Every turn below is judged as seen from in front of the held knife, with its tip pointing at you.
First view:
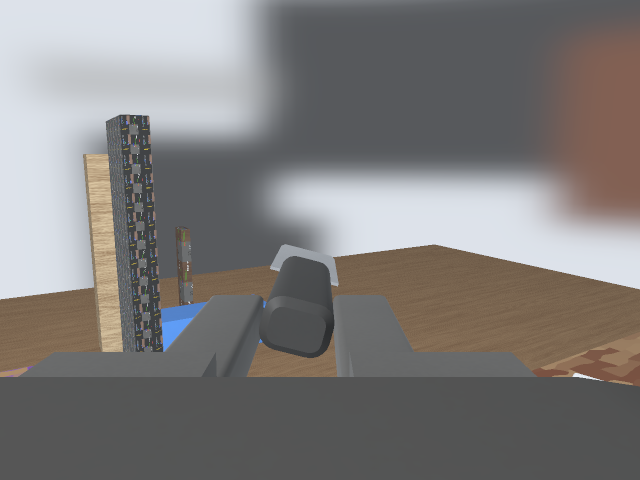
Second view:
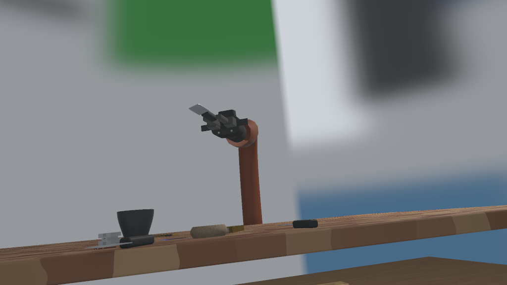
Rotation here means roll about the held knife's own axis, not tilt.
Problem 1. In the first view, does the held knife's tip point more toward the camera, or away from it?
away
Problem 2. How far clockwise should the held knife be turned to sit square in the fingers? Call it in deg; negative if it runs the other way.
+15
